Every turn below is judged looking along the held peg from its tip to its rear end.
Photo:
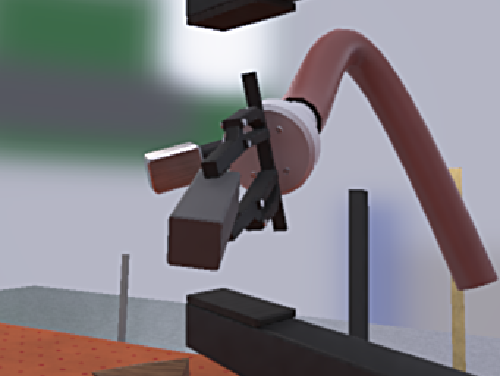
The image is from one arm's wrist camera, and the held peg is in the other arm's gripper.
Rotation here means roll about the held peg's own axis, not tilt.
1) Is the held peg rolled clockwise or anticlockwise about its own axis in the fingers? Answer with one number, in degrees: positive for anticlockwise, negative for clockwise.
-16
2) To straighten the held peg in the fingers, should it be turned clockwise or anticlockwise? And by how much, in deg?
16° anticlockwise
